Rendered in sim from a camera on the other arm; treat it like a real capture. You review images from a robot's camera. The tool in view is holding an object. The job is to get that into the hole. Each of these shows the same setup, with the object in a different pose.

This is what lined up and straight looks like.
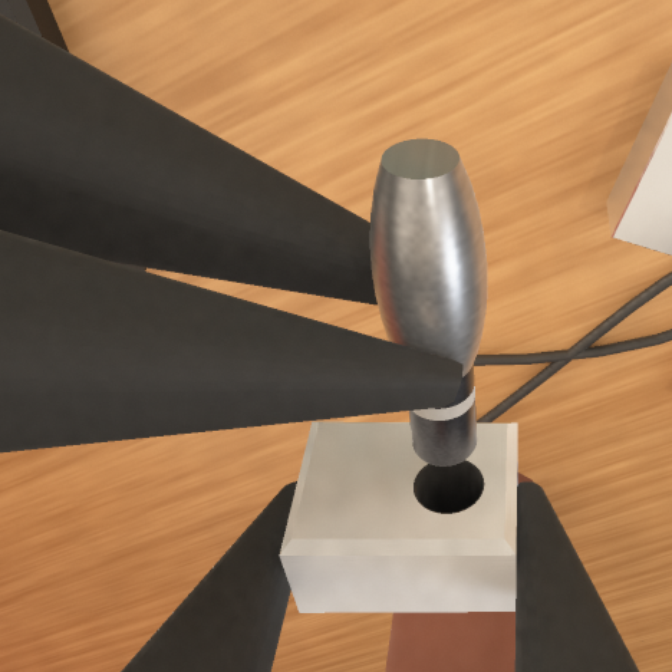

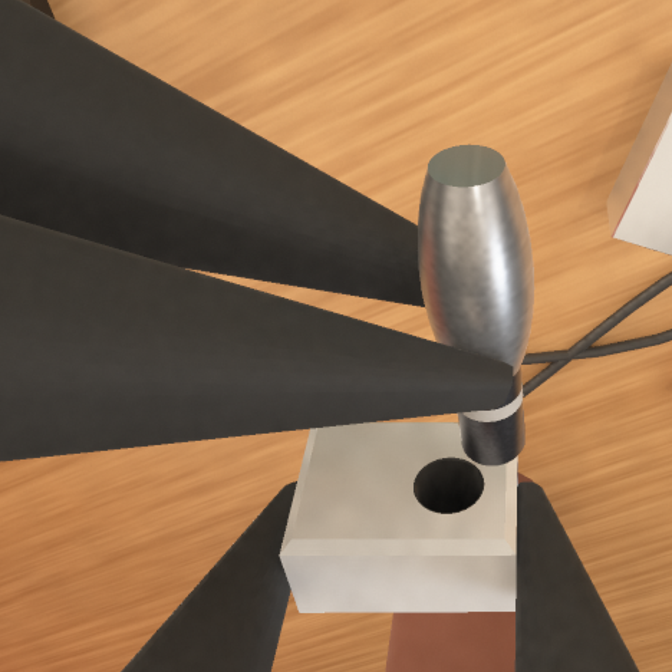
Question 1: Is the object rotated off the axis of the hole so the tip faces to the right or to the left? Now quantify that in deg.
2.7° right

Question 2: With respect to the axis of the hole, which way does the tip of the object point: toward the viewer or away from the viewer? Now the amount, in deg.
0.9° away
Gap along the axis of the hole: 8.6 mm

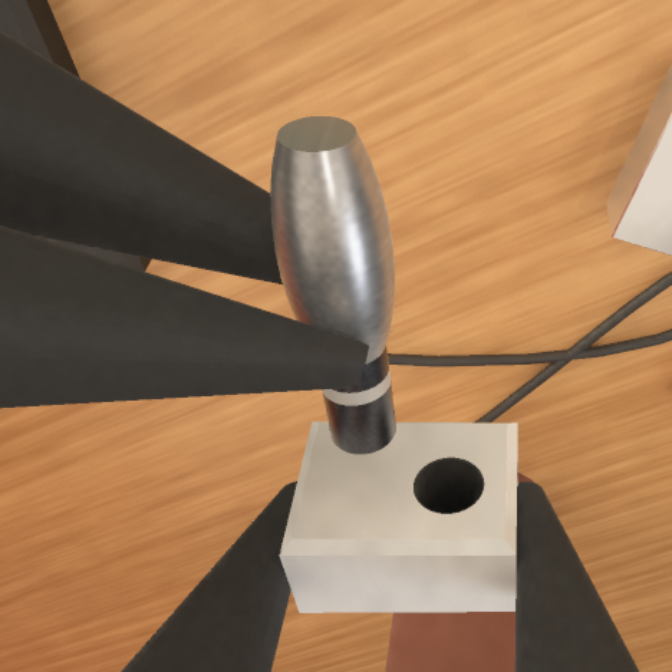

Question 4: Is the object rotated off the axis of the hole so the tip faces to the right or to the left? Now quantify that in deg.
1.0° left

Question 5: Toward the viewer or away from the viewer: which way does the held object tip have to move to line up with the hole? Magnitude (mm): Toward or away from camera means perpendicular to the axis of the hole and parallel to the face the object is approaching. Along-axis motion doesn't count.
3.0 mm toward

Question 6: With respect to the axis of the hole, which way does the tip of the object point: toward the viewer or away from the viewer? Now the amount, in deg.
2.1° toward
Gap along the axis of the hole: 9.9 mm

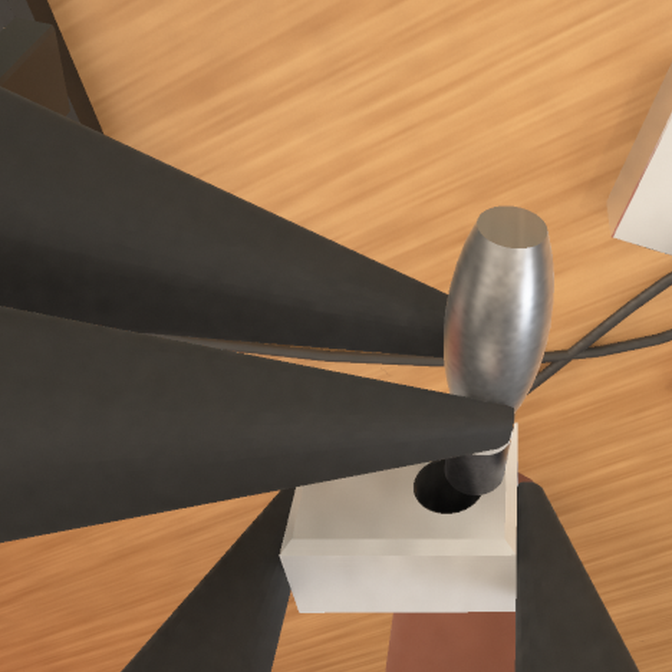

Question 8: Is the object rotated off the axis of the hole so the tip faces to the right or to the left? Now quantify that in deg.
7.2° left

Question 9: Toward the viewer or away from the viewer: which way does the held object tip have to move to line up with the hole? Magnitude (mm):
1.3 mm toward

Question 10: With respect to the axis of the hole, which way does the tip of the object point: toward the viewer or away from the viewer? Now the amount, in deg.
1.3° away
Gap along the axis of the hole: 0.7 mm

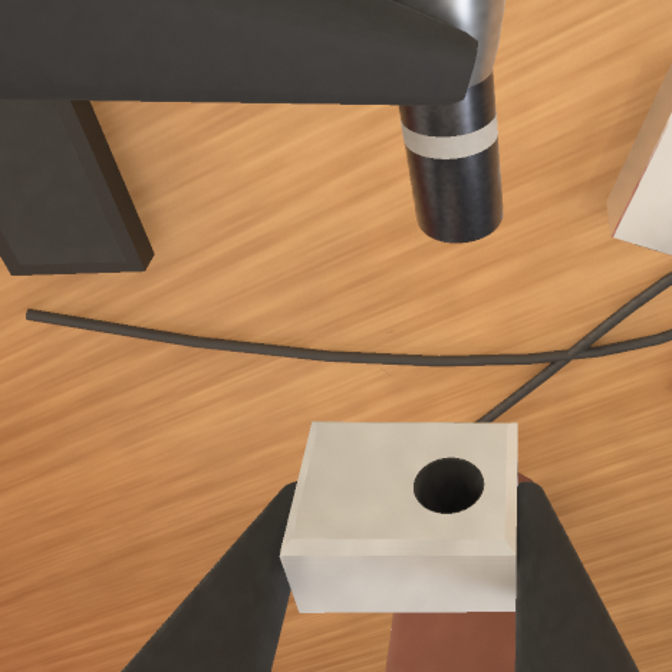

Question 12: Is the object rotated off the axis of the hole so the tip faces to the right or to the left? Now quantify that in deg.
3.0° right

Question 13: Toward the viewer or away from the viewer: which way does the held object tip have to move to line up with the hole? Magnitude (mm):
4.2 mm away

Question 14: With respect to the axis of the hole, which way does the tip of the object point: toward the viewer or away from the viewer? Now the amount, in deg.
0.5° toward
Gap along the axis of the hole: 46.4 mm

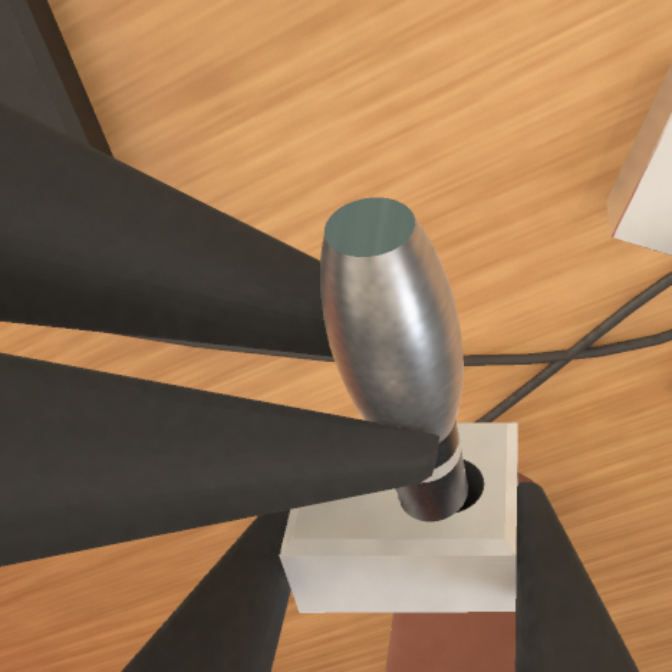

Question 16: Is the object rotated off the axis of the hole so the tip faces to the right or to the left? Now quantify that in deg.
3.8° right

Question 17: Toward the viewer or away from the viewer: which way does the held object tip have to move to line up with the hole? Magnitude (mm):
9.5 mm away

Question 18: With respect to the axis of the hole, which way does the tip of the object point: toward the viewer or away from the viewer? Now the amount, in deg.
5.2° away
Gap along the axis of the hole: 11.0 mm

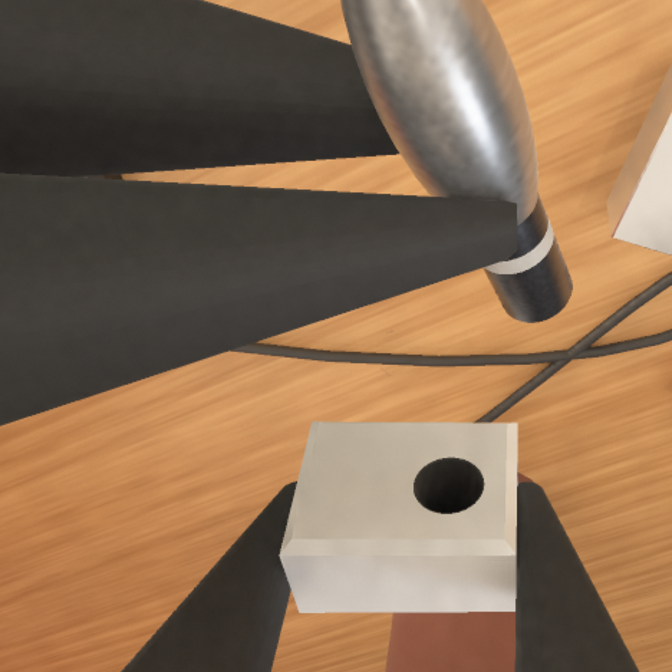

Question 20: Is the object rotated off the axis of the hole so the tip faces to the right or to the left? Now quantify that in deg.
17.4° right

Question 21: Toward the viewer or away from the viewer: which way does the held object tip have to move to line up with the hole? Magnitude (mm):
1.0 mm toward

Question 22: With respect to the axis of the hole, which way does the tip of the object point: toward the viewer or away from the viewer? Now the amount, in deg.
11.4° away
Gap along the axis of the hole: 32.8 mm

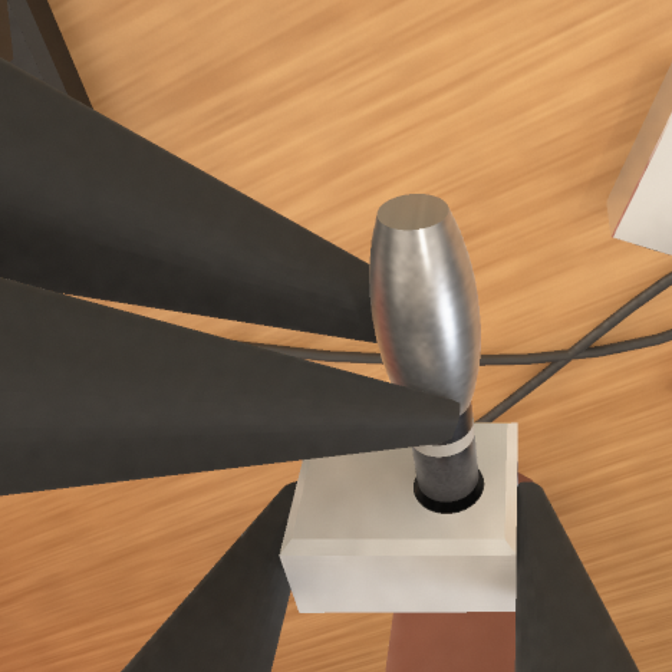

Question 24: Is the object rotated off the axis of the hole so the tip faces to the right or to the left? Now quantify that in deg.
1.7° right

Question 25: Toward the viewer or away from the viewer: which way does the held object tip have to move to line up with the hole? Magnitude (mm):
0.0 mm

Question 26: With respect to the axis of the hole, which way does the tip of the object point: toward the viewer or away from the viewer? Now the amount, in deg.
4.0° toward
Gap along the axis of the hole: 1.2 mm
